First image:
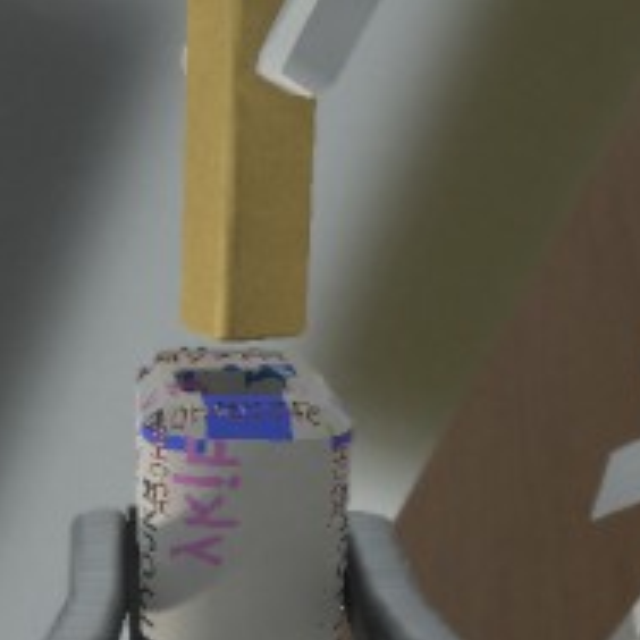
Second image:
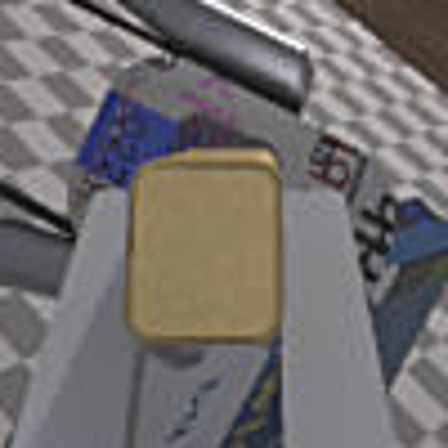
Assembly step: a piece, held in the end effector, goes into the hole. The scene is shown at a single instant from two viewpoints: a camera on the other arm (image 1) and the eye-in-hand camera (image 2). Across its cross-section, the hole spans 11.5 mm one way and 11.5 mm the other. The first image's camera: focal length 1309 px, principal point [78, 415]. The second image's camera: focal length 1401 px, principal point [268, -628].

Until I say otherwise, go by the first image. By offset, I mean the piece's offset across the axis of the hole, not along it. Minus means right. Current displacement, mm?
-1 mm
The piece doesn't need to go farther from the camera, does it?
No, it doesn't.
